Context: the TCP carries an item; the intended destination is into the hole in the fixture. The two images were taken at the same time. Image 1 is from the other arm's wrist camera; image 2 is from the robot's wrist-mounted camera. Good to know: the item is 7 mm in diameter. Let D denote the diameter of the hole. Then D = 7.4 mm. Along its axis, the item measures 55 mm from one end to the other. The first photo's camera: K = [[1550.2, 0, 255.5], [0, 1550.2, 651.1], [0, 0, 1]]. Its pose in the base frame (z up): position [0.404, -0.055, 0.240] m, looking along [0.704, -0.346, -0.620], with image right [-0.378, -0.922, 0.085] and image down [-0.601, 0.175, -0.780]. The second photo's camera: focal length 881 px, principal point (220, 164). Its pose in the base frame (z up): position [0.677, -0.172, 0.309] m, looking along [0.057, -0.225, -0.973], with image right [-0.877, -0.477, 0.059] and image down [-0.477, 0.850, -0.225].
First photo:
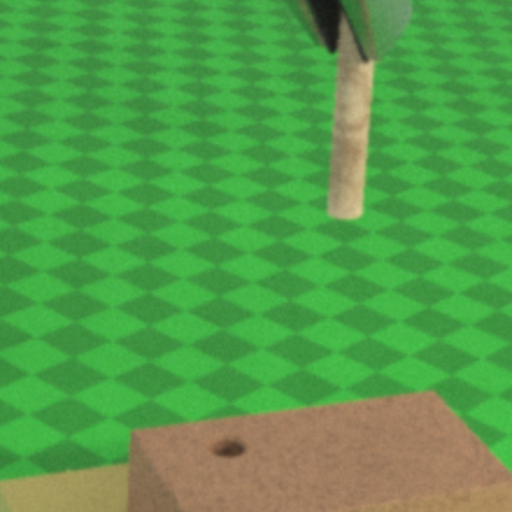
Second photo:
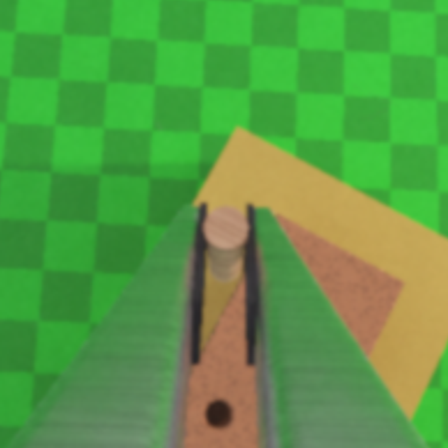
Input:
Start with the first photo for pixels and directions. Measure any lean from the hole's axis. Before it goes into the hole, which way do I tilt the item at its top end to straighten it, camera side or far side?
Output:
Camera side
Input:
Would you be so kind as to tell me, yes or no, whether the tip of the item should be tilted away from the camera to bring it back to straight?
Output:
Yes
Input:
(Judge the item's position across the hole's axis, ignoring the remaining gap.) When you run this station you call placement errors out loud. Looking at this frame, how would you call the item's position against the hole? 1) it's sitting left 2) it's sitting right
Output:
2
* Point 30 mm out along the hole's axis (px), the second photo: (226, 421)
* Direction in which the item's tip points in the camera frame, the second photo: [0.00, 0.23, 0.97]
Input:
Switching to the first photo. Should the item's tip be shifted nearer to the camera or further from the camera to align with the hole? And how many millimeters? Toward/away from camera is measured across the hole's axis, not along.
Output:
Nearer, 28.2 mm
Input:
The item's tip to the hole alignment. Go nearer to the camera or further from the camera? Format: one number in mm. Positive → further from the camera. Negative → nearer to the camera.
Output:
-28.2
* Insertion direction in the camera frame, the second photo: [-0.06, 0.22, 0.97]
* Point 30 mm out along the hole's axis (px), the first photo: (238, 314)
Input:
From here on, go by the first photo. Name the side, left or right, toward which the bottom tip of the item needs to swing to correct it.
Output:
left
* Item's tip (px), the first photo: (344, 212)
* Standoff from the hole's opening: 41.3 mm
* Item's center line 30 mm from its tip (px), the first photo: (355, 62)
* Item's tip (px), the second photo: (225, 266)
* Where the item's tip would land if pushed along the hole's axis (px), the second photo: (215, 283)
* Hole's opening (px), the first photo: (226, 446)
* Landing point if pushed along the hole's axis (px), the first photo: (322, 390)
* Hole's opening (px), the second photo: (218, 414)
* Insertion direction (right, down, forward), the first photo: [-0.09, 0.78, 0.62]
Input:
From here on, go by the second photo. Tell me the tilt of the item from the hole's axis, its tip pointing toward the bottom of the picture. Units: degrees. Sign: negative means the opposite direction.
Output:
0
